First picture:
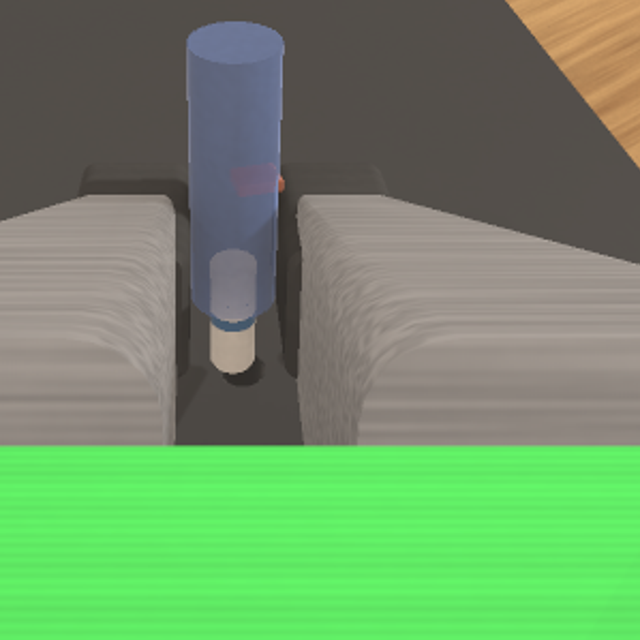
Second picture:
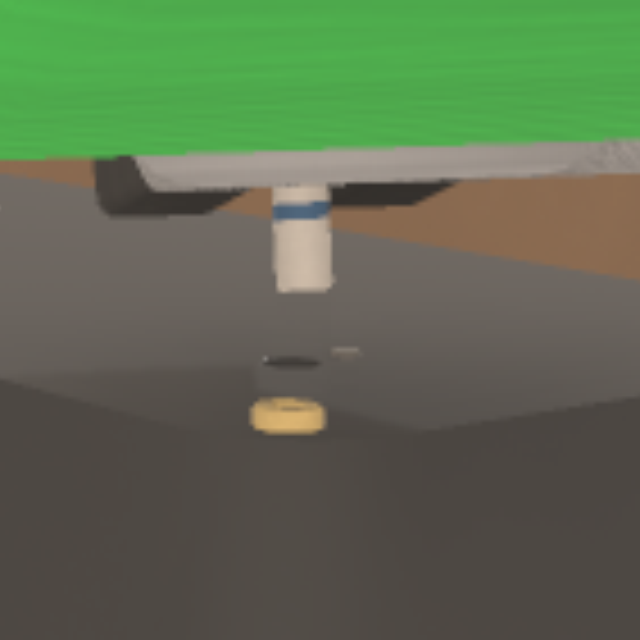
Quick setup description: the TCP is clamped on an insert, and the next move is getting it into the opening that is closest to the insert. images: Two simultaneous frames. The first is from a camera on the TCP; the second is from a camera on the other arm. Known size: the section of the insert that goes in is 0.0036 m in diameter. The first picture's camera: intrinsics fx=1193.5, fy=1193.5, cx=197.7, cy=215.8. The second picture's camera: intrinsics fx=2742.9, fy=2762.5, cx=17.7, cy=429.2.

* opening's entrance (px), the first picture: [242, 368]
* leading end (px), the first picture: [232, 360]
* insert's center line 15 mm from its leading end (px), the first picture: [233, 206]
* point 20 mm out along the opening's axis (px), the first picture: [248, 198]
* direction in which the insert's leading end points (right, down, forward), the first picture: [0.01, 0.83, 0.56]
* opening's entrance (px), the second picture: [291, 362]
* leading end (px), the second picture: [304, 290]
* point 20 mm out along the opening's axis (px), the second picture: [300, 50]
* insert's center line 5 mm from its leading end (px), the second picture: [300, 210]
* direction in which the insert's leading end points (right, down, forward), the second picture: [0.06, 1.00, 0.06]
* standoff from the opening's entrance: 0.0053 m
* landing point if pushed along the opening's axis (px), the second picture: [302, 372]
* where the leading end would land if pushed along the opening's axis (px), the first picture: [231, 400]

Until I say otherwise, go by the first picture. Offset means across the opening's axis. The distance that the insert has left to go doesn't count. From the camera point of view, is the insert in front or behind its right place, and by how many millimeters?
In front, 3.5 mm

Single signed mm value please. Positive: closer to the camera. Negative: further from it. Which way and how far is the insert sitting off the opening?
3.5

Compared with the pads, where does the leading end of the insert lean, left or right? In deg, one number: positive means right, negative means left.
+1

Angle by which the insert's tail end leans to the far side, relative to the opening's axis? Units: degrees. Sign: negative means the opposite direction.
+9

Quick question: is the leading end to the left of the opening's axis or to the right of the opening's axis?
left

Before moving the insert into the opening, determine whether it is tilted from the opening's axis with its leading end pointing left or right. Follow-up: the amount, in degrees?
1° right

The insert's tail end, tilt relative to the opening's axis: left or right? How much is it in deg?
1° left

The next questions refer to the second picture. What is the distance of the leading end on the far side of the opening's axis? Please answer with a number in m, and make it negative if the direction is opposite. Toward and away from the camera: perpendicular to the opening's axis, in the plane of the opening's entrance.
-0.0035

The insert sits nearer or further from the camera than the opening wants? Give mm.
Nearer, 3.5 mm.

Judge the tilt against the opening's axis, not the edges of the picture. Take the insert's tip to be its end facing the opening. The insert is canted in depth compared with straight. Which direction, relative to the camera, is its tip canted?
Toward the camera

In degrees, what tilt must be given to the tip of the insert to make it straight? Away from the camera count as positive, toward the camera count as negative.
+8°
